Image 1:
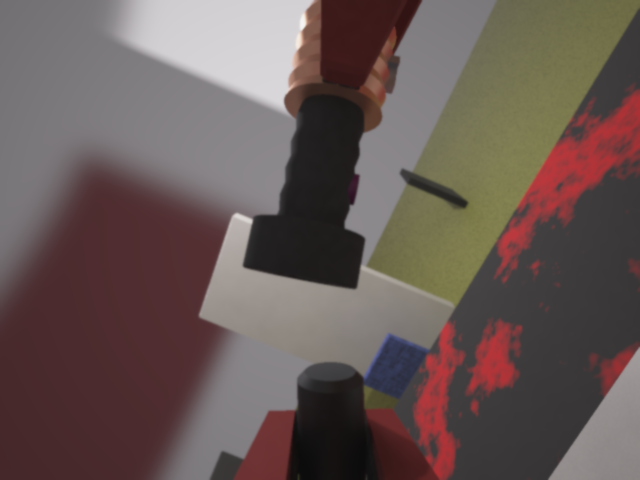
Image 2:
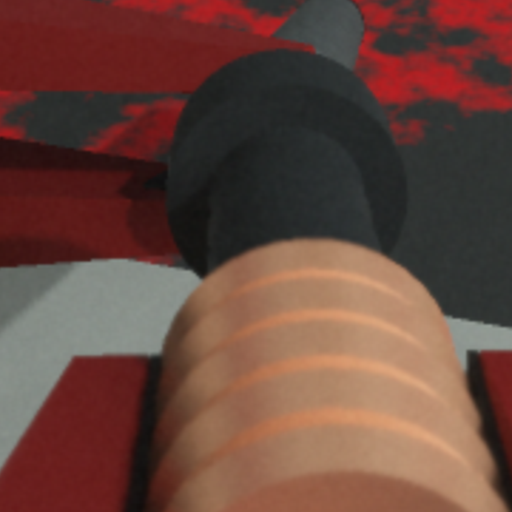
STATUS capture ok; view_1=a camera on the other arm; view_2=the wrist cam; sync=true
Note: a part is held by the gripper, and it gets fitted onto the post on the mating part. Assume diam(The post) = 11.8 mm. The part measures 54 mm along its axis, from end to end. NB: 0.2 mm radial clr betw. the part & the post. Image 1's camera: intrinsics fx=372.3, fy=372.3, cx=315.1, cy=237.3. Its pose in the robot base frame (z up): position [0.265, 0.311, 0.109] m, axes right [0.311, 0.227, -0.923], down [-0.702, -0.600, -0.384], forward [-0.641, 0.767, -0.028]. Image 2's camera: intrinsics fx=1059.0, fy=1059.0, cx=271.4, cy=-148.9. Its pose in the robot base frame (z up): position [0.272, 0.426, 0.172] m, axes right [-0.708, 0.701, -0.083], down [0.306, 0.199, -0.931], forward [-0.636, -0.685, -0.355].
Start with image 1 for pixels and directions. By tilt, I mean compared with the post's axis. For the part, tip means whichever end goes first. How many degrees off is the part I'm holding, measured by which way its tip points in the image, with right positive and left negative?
-12°
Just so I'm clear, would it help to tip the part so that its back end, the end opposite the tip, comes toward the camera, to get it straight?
Yes
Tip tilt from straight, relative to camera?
9° toward the camera.
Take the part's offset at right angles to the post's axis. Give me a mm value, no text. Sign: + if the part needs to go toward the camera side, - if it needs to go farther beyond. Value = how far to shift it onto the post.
6
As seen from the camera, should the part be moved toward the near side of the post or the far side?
near
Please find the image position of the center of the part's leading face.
[299, 278]
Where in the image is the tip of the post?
[330, 370]
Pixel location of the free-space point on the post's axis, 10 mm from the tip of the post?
[328, 314]
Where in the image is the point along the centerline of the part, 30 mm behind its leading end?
[328, 132]
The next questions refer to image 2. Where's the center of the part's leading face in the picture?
[281, 153]
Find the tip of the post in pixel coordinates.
[249, 166]
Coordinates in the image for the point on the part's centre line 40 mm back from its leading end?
[314, 436]
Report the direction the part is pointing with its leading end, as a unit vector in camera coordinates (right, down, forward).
[-0.04, -0.16, 0.99]
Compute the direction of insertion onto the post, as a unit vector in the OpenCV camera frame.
[0.12, 0.04, 0.99]
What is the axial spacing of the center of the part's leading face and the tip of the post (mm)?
16 mm
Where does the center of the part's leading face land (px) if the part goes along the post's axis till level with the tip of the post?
[297, 120]
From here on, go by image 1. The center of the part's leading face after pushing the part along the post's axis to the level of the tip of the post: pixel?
[301, 360]
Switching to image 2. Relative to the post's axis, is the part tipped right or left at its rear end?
right
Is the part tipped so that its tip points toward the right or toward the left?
Its tip points toward the left.
